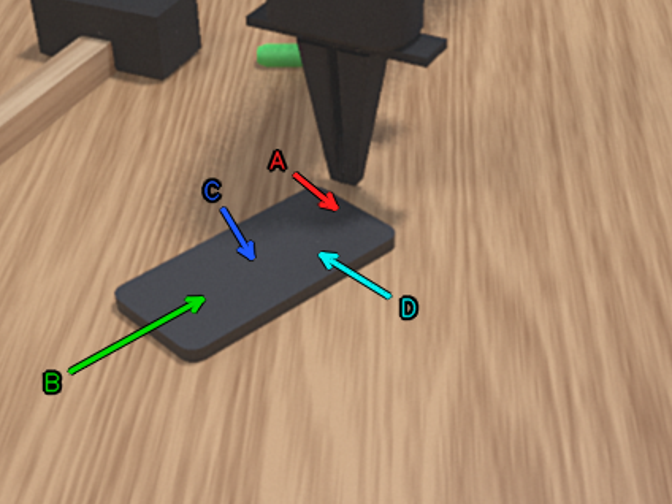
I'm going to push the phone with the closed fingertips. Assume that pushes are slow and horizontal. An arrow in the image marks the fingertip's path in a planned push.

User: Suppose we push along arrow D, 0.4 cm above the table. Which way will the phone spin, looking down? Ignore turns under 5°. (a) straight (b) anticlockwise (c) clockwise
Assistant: b
